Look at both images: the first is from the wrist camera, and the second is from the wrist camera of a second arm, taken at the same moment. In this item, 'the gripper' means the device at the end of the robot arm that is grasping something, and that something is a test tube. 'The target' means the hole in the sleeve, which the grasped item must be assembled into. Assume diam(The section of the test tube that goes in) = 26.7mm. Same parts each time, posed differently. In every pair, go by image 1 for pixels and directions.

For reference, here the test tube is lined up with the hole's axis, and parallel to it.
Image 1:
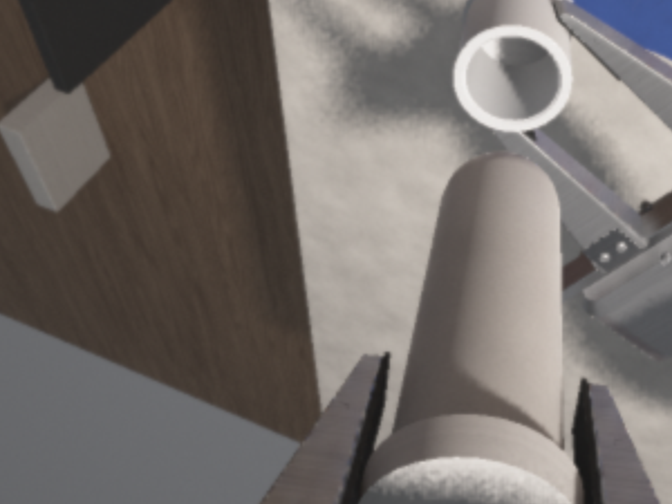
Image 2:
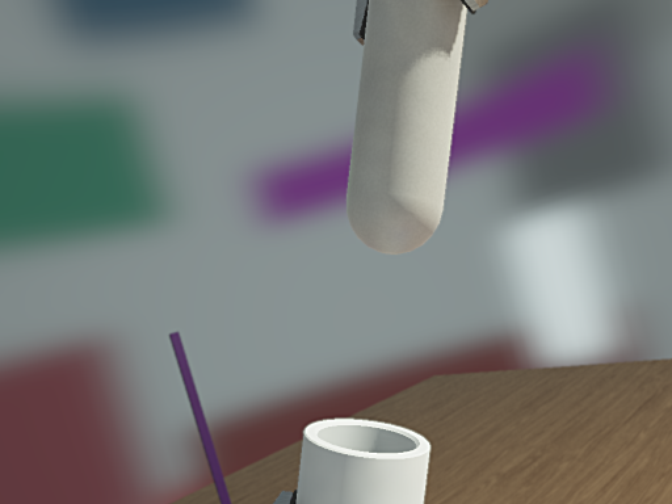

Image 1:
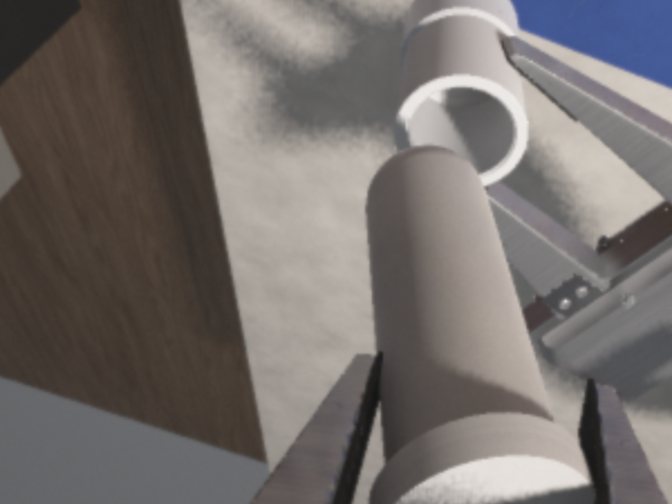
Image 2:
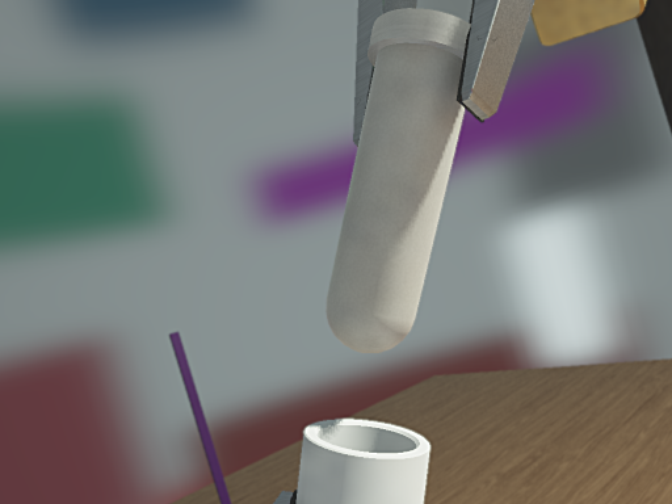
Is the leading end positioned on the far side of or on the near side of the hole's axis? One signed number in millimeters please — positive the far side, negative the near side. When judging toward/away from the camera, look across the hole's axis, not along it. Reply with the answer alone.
-3.5
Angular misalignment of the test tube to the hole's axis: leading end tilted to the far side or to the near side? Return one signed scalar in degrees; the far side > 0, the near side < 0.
-1

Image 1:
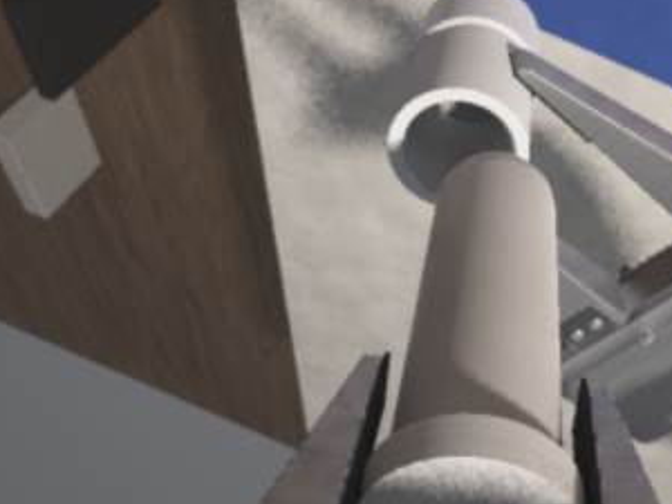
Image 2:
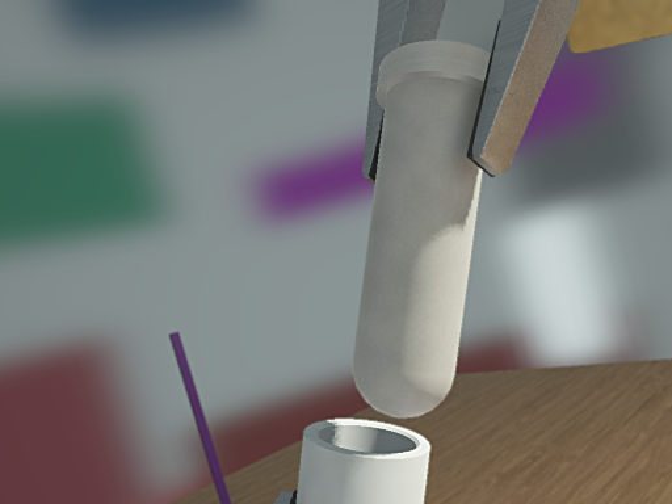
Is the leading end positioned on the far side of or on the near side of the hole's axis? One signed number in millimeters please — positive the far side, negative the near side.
0.2
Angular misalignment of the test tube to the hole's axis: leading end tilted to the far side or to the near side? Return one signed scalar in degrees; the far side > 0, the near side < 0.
0

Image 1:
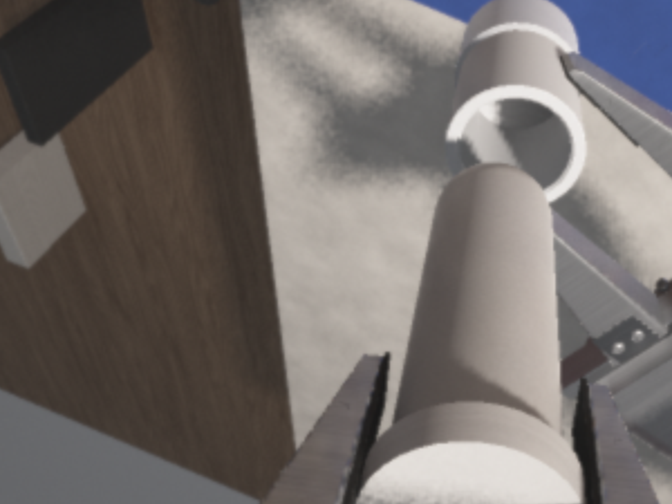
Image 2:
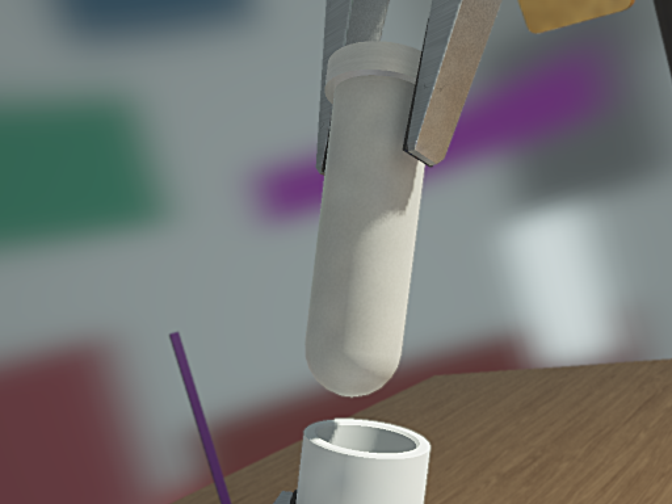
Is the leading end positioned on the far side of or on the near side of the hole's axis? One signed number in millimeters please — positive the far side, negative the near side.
5.4
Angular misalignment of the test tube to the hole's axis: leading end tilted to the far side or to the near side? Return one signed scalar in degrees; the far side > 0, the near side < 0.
0

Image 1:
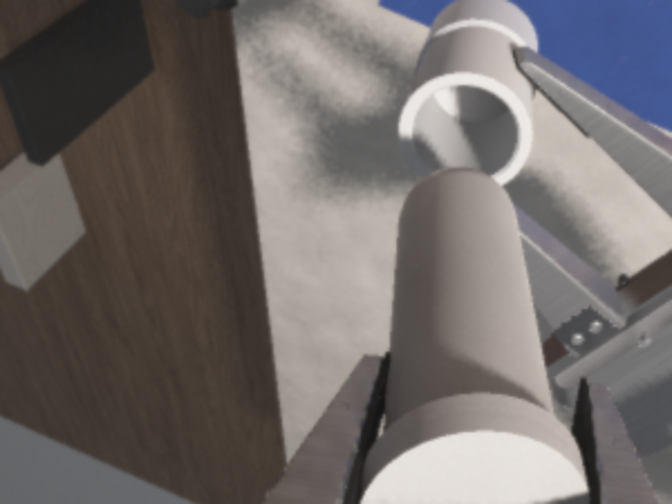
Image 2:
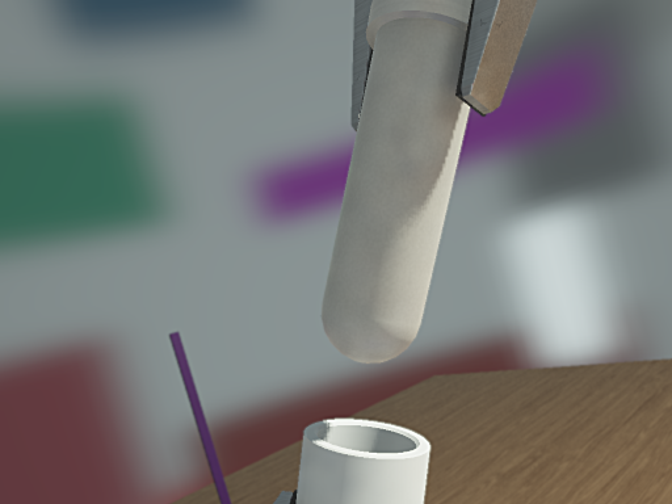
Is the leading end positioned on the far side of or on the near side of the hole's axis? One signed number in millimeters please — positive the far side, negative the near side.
5.9
